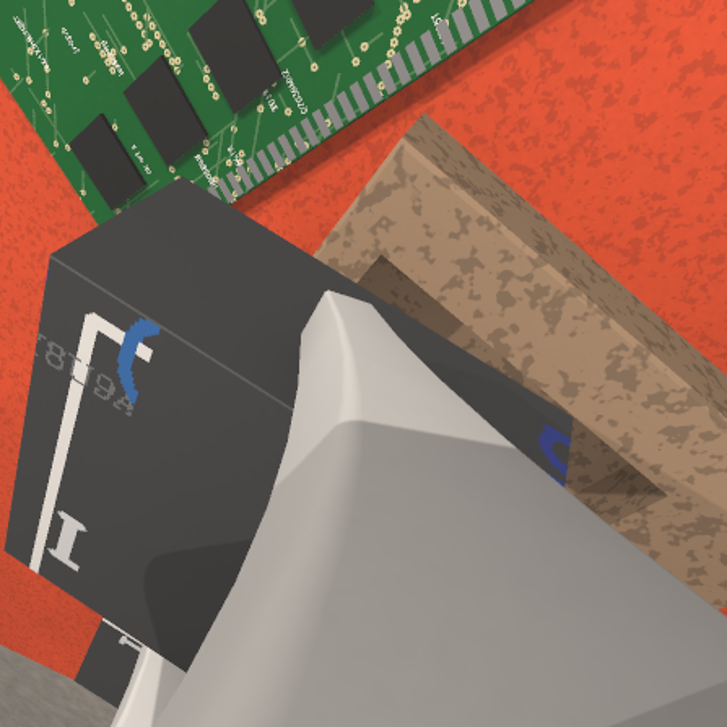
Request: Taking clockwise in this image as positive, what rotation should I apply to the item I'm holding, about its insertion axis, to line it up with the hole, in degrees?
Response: +9.2°
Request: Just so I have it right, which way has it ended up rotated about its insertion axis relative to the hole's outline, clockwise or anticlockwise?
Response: Anticlockwise
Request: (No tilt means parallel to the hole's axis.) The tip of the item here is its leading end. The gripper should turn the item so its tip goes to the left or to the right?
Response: So the tip goes to the left.
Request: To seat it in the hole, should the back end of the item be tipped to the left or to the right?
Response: right
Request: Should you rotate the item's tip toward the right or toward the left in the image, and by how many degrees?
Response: Toward the left, 1.8°
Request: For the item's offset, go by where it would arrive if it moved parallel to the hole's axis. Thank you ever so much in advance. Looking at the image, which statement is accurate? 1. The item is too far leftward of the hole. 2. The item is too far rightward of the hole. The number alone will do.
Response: 1
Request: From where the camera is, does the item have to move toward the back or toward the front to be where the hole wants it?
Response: back
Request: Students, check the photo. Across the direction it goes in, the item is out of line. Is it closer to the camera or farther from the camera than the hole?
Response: Closer
